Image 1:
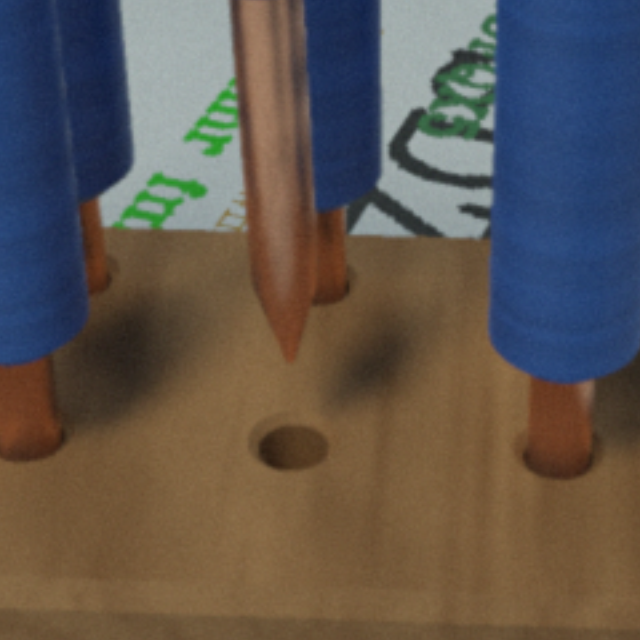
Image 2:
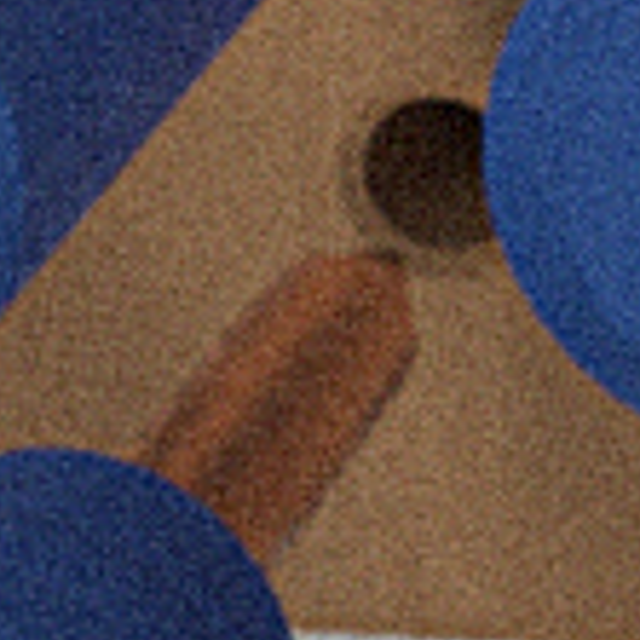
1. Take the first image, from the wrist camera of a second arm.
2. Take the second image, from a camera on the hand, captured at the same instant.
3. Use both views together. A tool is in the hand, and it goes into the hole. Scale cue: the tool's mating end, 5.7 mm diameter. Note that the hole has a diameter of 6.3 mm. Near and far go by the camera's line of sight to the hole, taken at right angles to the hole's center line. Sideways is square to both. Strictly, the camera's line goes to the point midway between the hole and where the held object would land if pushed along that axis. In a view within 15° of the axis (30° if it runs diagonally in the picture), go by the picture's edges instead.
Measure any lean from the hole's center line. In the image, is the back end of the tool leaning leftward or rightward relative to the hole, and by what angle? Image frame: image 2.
Leftward, 2°
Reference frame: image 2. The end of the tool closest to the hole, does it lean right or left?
It leans right.
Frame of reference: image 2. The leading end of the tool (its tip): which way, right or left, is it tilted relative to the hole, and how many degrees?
Right, 2°
